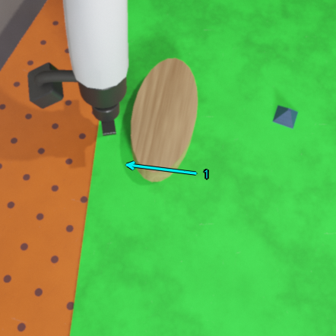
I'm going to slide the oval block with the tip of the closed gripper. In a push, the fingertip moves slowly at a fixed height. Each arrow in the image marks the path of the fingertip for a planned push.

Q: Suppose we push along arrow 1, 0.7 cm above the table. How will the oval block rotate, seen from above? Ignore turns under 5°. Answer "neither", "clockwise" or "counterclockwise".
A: clockwise
